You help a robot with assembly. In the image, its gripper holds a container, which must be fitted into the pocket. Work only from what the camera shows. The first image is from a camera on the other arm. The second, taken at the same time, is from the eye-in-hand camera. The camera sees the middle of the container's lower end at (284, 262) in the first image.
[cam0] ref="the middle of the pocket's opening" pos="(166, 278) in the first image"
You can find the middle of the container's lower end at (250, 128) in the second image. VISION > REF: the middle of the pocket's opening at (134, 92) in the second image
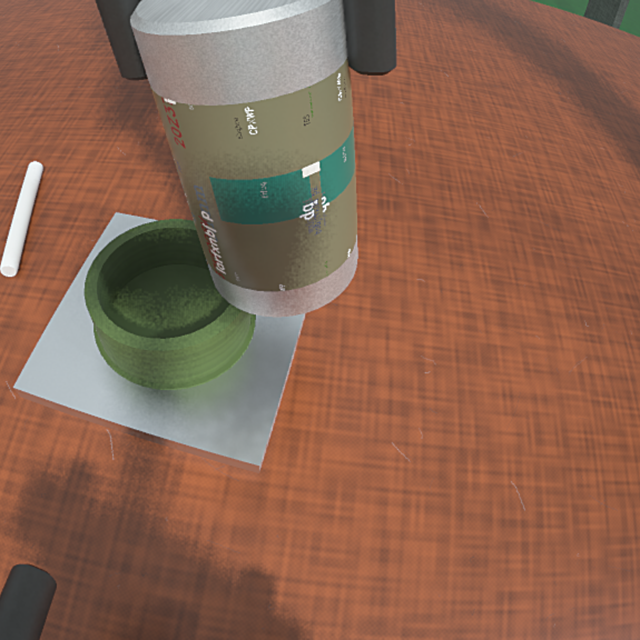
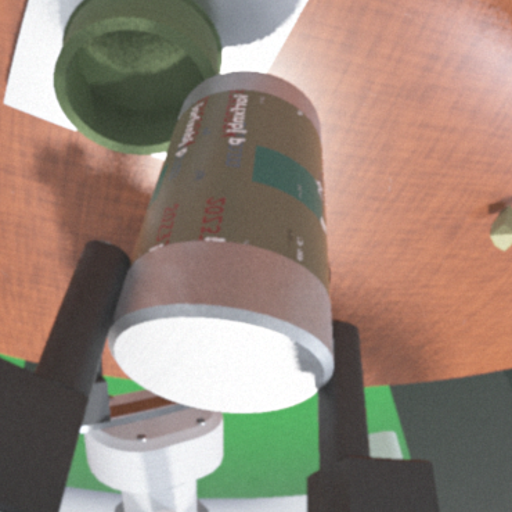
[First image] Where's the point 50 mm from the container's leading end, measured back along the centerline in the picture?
(262, 140)
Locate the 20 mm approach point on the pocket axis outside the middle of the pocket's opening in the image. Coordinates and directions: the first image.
(159, 240)
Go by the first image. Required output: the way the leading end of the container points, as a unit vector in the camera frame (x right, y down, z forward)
[0.18, 0.60, 0.78]
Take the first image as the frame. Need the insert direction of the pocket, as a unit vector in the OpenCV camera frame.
[0.01, 0.57, 0.82]
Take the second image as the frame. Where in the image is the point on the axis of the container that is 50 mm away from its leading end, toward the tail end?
(235, 231)
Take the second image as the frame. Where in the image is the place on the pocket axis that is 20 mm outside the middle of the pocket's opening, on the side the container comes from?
(128, 128)
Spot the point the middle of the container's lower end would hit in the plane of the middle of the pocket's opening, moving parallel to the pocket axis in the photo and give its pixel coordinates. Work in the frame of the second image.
(247, 108)
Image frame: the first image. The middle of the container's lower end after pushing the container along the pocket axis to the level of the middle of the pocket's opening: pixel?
(282, 283)
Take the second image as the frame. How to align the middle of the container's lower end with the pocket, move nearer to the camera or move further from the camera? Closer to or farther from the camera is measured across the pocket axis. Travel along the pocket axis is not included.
Nearer
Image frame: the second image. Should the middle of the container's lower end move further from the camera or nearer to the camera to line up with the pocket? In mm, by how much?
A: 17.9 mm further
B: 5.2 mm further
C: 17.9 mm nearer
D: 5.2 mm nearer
D
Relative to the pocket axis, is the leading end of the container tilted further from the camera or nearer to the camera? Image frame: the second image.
Further
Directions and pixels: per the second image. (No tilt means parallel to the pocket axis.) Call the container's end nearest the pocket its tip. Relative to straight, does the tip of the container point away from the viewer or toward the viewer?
away
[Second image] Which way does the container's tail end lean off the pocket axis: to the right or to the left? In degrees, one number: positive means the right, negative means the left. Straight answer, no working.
-10
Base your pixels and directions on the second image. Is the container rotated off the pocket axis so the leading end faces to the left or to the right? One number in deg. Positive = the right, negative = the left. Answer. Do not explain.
10
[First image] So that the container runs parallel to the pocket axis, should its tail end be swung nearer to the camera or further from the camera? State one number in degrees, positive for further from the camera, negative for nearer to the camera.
-4
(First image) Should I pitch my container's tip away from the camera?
Yes.
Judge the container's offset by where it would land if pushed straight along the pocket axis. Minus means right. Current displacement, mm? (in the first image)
-41.7 mm
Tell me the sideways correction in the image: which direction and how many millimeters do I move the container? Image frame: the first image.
Left, 41.7 mm
